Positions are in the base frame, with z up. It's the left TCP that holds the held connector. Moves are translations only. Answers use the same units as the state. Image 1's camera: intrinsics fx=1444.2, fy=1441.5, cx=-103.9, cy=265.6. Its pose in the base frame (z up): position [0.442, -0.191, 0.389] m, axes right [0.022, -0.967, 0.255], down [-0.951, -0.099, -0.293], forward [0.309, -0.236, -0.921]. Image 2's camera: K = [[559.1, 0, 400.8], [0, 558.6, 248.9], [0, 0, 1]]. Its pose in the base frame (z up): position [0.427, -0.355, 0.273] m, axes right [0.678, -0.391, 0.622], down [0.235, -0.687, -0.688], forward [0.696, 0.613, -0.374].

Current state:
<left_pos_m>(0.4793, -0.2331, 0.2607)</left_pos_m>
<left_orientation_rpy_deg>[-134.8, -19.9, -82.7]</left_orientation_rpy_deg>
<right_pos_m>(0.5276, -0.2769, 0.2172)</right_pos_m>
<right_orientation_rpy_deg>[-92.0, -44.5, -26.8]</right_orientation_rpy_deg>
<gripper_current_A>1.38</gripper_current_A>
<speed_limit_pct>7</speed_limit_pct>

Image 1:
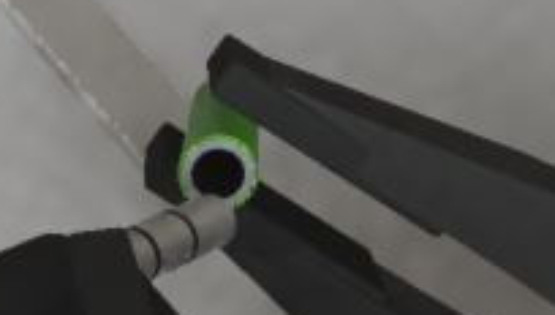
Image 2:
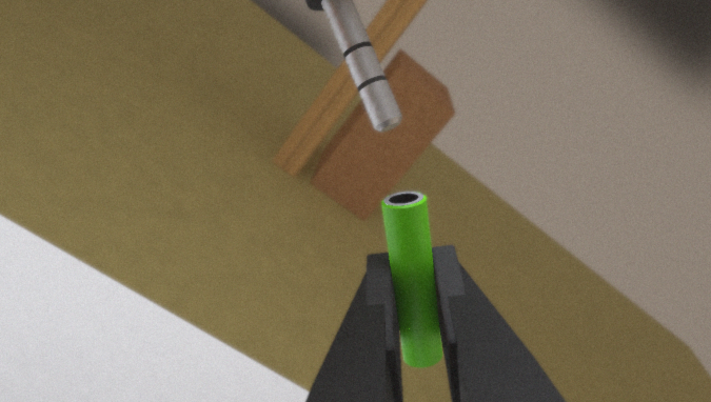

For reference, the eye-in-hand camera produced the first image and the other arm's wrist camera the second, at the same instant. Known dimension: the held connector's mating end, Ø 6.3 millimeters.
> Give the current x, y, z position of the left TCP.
(0.4793, -0.2331, 0.2607)
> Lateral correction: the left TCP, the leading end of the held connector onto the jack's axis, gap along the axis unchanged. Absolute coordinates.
(0.4803, -0.2327, 0.2613)
